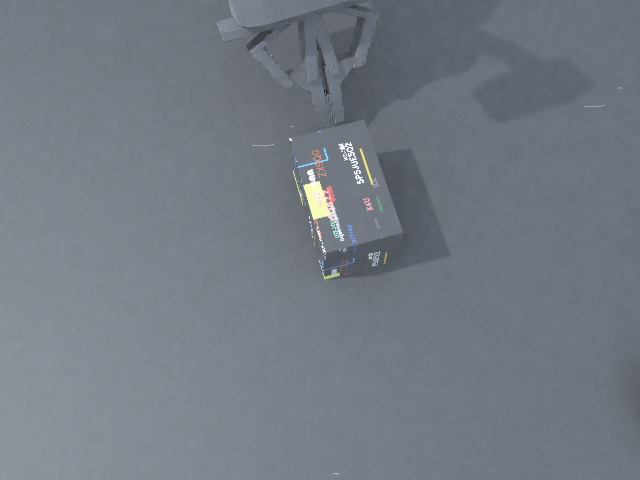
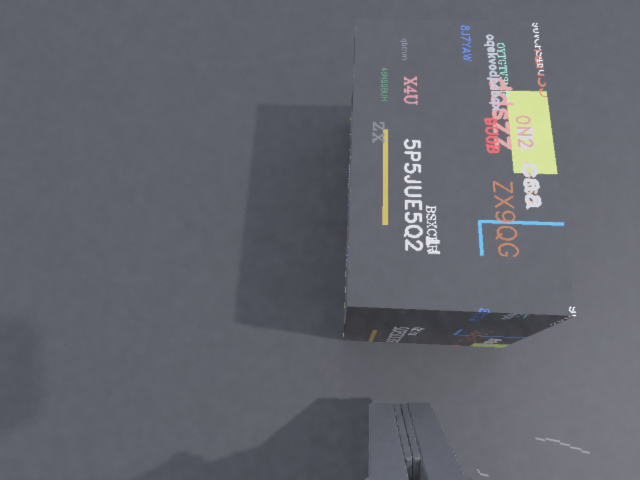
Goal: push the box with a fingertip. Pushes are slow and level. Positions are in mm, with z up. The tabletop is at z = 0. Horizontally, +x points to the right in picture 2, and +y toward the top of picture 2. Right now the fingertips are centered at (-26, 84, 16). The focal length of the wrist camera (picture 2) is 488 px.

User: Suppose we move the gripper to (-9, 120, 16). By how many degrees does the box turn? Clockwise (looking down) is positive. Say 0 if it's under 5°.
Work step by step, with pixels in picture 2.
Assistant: The push goes from (399, 421) to (454, 275).
In picture 2, it goes mostly up.
The center of mass is at (433, 192). Projected to the push's height, it's at (429, 202).
The push's line passes right of the center of mass.
Pushing up, right of the center of mass, turns it counterclockwise.
Answer: -8

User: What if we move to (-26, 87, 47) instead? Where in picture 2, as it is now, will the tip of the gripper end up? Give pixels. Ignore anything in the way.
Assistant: (417, 407)
